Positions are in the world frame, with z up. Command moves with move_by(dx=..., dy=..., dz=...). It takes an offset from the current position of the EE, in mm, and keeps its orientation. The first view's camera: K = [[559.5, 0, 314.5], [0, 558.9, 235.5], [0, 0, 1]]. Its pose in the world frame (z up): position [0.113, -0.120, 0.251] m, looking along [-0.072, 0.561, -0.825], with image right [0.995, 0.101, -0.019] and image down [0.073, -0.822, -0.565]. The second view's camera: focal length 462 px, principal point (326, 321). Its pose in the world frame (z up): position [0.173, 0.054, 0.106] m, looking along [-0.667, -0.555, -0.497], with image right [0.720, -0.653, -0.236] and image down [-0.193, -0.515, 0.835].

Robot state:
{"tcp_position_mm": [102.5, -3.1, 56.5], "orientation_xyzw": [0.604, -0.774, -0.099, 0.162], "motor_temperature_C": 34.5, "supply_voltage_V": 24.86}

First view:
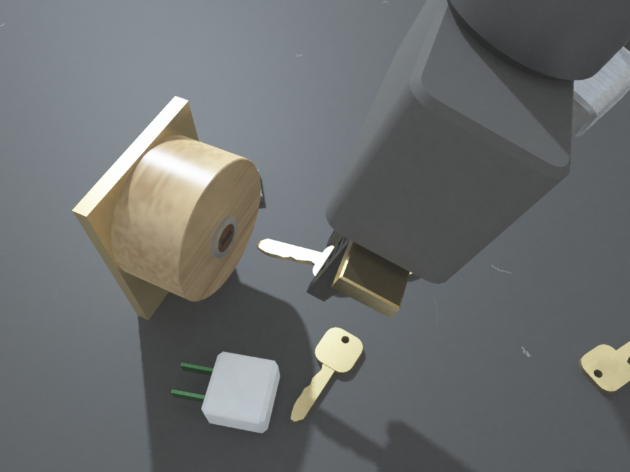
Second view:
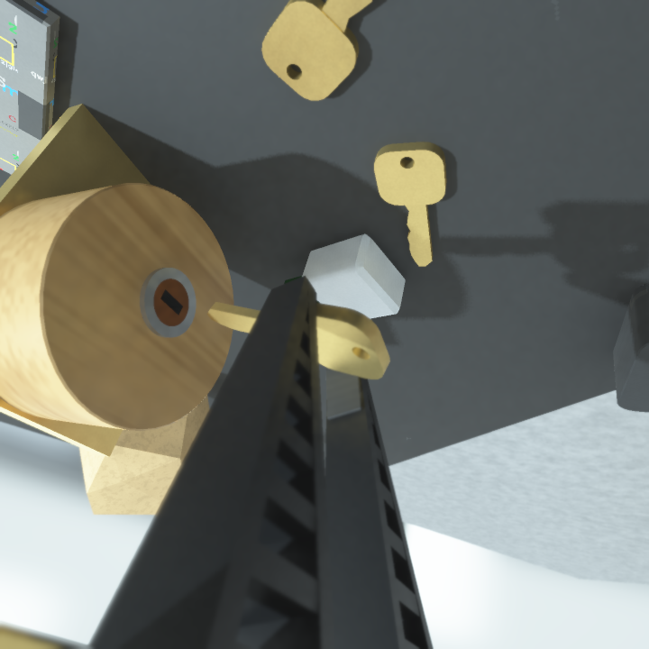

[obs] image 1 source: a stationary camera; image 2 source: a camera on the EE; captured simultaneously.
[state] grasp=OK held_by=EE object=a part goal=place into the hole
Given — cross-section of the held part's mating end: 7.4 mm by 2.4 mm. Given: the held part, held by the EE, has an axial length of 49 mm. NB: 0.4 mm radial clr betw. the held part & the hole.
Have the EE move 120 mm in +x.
move_by(dx=120.0, dy=0.0, dz=0.0)
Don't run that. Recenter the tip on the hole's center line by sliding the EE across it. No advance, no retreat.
move_by(dx=-0.2, dy=-0.4, dz=-4.2)
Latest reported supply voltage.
24.86 V
